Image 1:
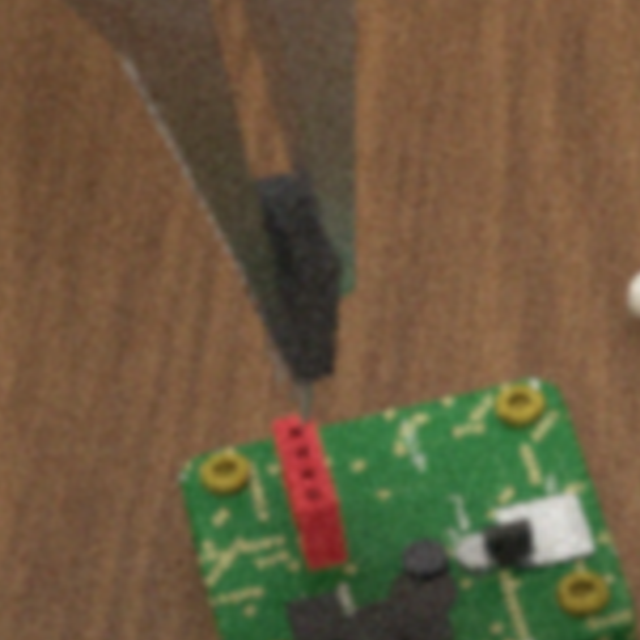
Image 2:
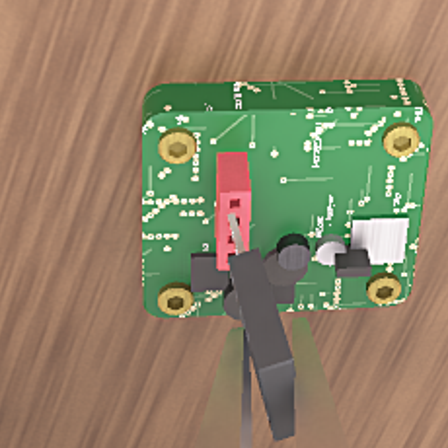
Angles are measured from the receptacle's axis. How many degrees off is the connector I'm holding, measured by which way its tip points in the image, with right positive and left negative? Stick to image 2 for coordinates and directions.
-8.4°

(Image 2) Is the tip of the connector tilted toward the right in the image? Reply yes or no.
no

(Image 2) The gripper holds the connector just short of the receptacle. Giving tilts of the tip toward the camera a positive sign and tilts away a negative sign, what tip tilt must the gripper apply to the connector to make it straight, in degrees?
-5.4°

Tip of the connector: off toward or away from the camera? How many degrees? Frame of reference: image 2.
Toward, 5.4°

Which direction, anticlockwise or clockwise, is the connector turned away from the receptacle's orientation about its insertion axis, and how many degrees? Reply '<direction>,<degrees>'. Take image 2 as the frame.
anticlockwise,11.4

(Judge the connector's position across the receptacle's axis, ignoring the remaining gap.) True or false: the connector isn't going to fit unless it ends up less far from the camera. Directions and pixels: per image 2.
False

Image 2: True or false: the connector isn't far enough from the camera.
True

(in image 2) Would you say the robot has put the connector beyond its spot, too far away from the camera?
No
